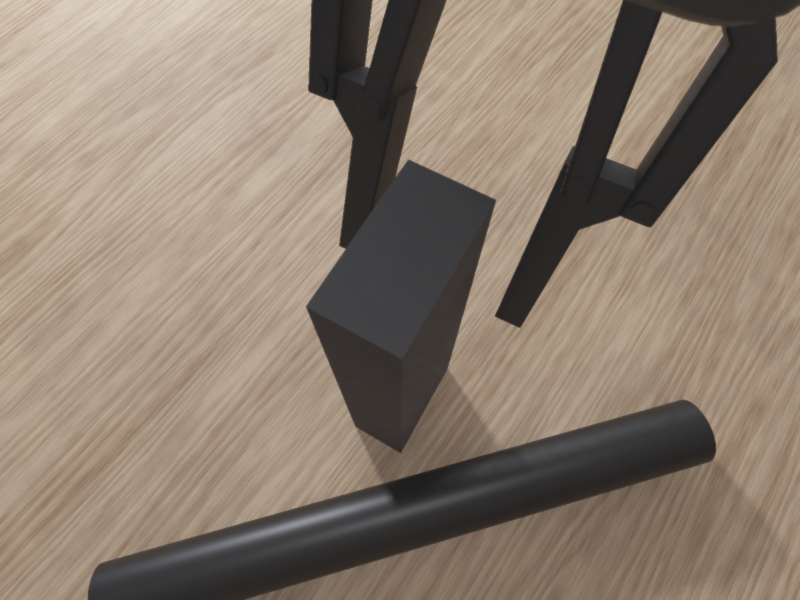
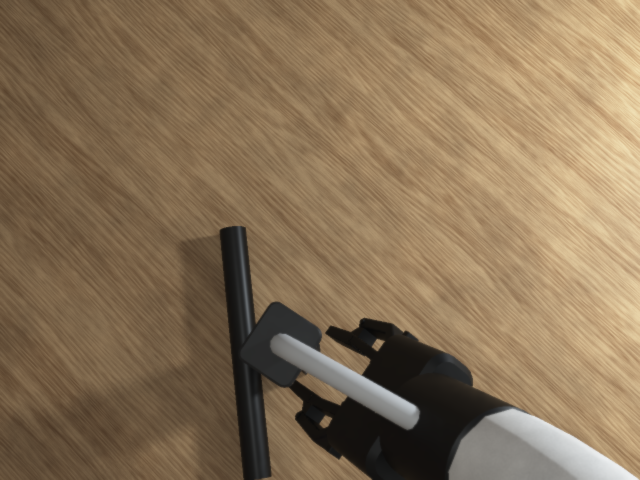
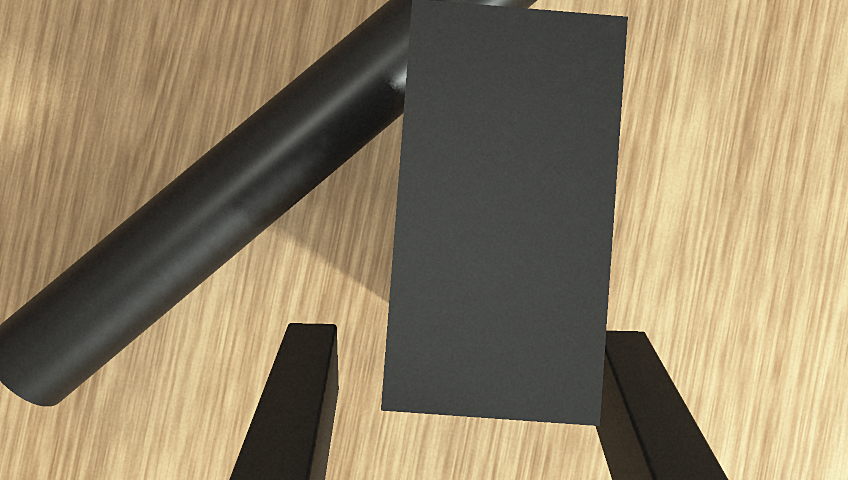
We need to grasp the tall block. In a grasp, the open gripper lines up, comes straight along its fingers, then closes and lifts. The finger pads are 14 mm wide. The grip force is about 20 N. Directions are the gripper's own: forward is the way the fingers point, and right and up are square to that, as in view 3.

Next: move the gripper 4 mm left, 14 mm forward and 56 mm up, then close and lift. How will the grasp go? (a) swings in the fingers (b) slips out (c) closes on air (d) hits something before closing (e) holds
e
